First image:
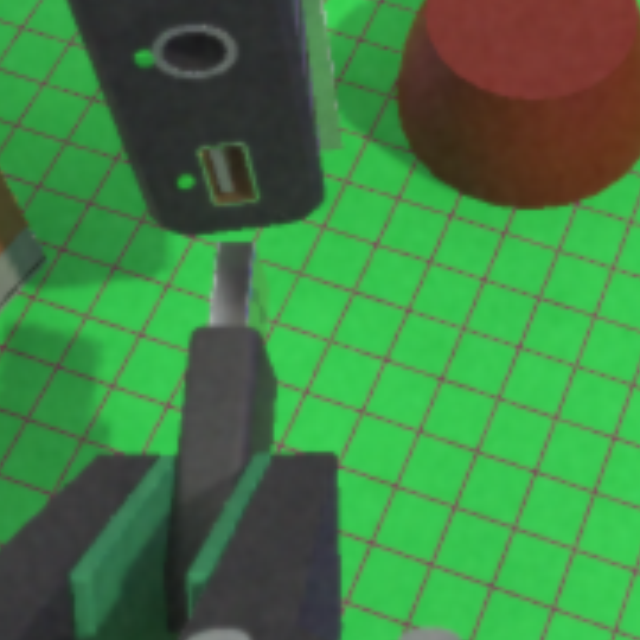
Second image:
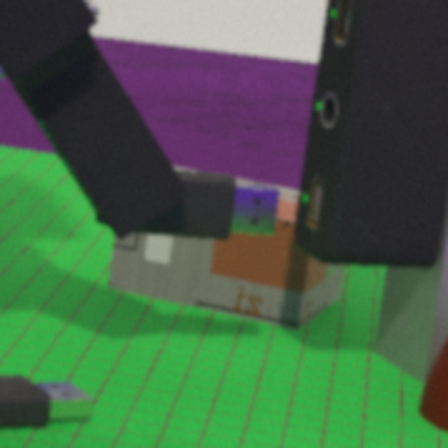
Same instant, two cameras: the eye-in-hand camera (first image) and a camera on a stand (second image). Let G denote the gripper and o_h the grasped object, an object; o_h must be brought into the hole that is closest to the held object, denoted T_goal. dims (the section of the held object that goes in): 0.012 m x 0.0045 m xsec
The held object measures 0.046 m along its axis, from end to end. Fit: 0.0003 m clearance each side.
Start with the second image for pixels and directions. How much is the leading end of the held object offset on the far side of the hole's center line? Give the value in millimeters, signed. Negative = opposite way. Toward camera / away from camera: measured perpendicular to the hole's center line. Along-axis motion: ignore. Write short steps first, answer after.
The second image: tip at [275, 210], hole at [315, 203]
The first image: tip at [244, 264], hole at [229, 175]
Let g be the gap along the axis, d the offset away from the second image's camera, and s the offset downward in the second image
s ≈ 2.6 mm
In the second image it looks 10.1 mm out along the axis: 0.89 g + 0.46 d = 10.1
In the first image it looks 0.9 mm across the axis (right is positive): -0.95 d + 0.31 s = 0.9
Solving: g = 11.4 mm, d = -0.1 mm
Answer: -0.1

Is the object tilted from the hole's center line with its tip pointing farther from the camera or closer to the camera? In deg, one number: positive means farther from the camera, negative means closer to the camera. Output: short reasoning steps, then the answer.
Tip at [275, 210]
20 mm back along its center line: [199, 204]
If it were straight, that would be at [203, 207]
The difference has a component of 5.1 px farther from the camera
At about 1.64 px/mm, that's 5.1 / 1.64 = 3.1 mm
Its back end leans asin(3.1 / 20) = 9° that way, so its tip points closer to the camera
Answer: -9

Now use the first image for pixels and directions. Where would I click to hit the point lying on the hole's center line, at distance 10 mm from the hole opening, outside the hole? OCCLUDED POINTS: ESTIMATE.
[235, 244]

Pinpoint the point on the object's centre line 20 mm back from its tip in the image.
[229, 418]

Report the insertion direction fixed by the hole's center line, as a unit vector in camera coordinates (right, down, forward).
[-0.17, -0.87, 0.47]

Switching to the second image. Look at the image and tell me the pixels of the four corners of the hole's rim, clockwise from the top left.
[314, 177], [323, 181], [316, 228], [307, 224]

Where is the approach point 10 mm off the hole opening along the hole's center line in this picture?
[280, 201]

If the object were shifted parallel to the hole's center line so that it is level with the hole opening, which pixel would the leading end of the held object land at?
[315, 213]

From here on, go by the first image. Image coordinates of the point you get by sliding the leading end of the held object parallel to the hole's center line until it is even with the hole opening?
[237, 185]

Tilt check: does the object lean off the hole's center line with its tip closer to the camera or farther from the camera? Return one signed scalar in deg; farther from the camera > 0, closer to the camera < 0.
-1

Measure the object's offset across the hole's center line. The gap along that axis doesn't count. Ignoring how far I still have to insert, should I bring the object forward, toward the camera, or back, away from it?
I should bring it forward.

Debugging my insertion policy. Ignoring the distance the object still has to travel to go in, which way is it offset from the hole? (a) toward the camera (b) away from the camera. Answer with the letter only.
b
